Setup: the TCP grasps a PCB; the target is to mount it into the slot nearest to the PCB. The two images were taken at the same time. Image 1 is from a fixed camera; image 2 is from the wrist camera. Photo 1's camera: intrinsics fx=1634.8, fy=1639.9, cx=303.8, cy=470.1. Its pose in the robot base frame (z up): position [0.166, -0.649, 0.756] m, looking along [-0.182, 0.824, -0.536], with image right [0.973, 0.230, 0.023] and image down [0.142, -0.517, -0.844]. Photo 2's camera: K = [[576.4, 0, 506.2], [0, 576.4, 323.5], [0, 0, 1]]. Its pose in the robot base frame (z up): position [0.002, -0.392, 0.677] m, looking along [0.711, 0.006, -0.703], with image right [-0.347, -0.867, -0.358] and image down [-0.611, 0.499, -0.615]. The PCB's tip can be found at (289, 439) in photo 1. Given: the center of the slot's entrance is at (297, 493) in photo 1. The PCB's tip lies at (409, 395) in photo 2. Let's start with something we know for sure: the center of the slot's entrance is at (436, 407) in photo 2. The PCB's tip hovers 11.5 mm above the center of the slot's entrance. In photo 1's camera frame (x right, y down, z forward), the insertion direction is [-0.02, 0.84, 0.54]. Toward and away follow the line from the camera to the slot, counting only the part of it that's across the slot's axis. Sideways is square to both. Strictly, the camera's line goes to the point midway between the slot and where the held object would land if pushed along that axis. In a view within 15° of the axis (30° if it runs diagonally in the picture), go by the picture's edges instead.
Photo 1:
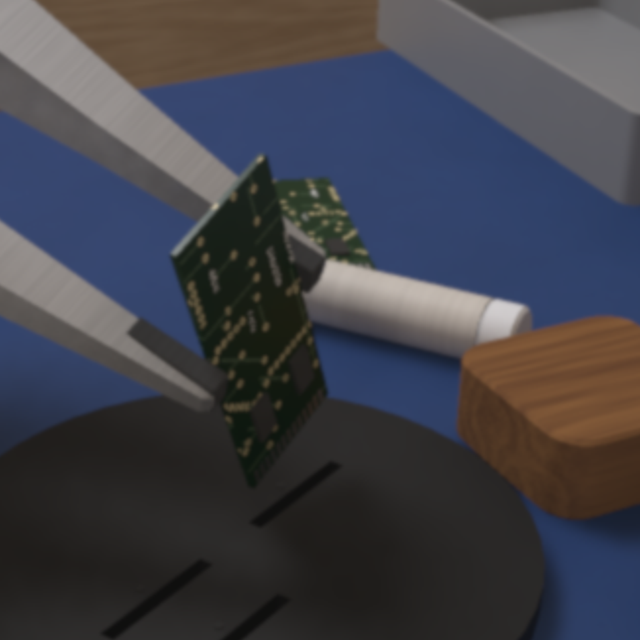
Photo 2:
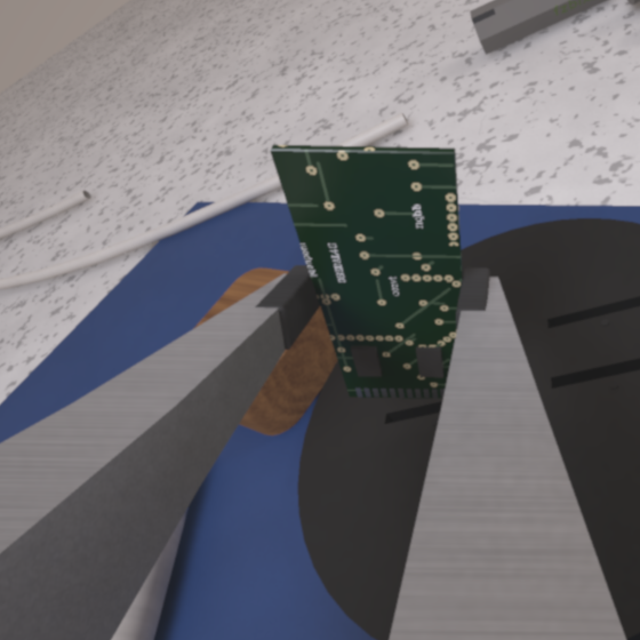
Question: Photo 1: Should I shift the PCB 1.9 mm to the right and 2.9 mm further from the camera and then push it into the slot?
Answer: Not yet. That move goes the wrong way. Tilt the PCB's back end 12 deg to the right and 19 deg further from the camera, pivoting on its leading end. Move the PCB 1.9 mm to the right and 2.9 mm nearer to the camera. Then slide it straight in.
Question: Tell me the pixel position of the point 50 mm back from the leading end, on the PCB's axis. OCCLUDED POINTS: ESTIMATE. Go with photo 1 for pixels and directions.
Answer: (238, 270)
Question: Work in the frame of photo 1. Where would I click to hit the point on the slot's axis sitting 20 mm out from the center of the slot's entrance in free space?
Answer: (299, 412)
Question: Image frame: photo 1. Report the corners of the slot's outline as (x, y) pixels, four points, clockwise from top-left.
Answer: (247, 522), (330, 460), (343, 465), (260, 528)
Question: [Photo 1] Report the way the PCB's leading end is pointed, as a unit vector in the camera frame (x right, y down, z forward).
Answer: [0.18, 0.62, 0.76]
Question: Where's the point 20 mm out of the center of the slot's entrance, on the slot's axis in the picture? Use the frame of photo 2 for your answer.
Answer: (398, 364)
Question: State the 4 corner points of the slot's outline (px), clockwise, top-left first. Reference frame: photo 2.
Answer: (386, 413), (491, 390), (490, 401), (384, 424)
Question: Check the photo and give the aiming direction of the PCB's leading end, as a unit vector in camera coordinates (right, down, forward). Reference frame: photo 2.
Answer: [-0.02, 0.67, 0.74]
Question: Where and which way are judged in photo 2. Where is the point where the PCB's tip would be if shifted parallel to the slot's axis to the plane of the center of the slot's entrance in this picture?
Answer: (431, 419)
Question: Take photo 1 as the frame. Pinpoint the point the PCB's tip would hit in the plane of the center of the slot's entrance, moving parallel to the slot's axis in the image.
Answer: (288, 485)
